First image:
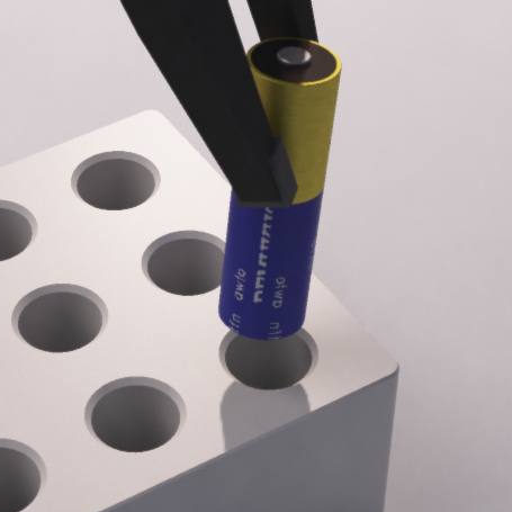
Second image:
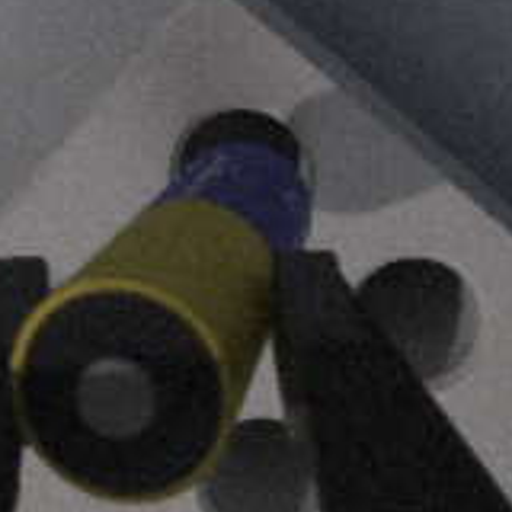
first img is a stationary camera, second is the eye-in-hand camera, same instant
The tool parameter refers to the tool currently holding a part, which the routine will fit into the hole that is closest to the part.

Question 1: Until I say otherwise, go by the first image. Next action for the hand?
Tilt the part's tail end 4.4 deg to the left and 8.4 deg toward the viewer, pivoting on its tip. Shift the part 2.1 mm to the right. Then push it straight in.
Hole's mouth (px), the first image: (268, 353)
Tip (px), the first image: (261, 314)
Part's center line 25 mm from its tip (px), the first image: (272, 229)
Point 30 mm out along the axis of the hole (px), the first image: (271, 265)
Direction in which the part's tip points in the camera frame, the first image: [-0.05, 0.79, 0.60]
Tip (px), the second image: (243, 209)
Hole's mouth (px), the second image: (242, 174)
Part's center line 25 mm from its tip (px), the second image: (212, 254)
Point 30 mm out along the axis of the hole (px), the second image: (242, 227)
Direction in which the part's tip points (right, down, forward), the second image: [0.25, -0.07, 0.96]
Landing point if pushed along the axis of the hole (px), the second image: (243, 186)
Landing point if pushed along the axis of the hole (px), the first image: (260, 352)
